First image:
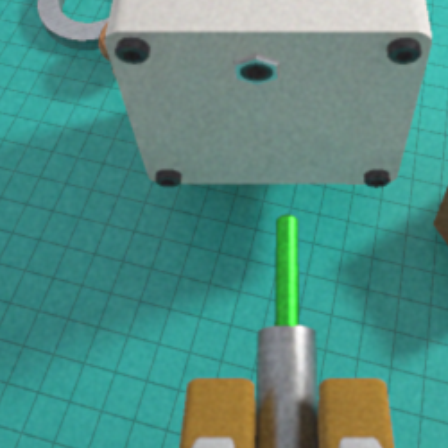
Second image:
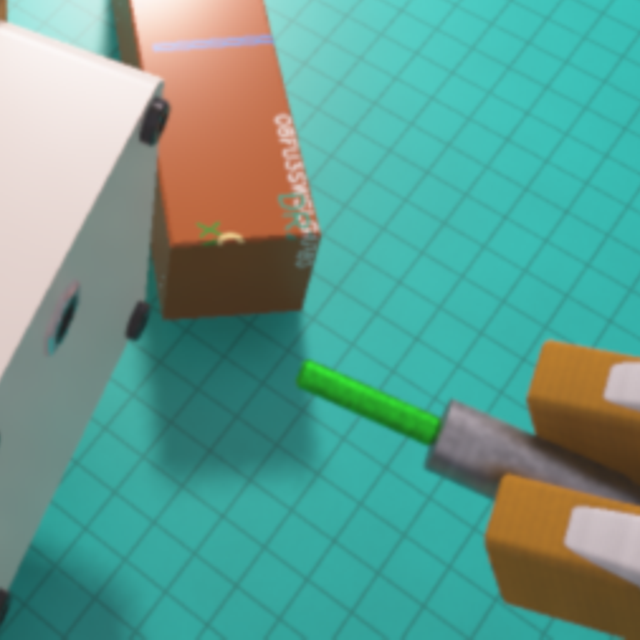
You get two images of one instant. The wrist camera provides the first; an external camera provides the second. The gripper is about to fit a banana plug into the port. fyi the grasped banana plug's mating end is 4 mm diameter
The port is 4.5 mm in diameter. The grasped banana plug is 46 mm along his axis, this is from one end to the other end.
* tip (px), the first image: (287, 217)
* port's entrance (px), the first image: (256, 72)
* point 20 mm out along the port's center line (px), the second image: (208, 381)

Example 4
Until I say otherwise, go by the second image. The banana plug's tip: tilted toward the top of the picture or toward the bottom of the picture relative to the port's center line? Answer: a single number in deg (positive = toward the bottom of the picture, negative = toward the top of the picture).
-1

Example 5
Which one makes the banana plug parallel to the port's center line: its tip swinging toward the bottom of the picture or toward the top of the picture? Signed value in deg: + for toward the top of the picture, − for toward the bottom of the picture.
-1

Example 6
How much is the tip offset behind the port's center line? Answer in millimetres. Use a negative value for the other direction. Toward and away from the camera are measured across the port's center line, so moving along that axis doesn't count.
3

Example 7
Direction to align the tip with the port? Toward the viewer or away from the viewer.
toward

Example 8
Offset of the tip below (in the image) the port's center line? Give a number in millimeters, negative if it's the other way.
-6

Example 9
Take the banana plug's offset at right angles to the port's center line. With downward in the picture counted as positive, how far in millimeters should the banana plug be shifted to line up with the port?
+6 mm
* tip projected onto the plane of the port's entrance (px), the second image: (86, 281)
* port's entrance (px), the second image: (66, 320)
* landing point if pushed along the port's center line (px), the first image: (287, 72)

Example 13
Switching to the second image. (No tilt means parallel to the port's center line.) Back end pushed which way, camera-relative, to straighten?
Toward the camera.

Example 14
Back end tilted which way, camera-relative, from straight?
Away from the camera.
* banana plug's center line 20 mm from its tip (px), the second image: (453, 440)
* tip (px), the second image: (299, 371)
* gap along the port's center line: 30 mm
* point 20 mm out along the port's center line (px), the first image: (253, 164)
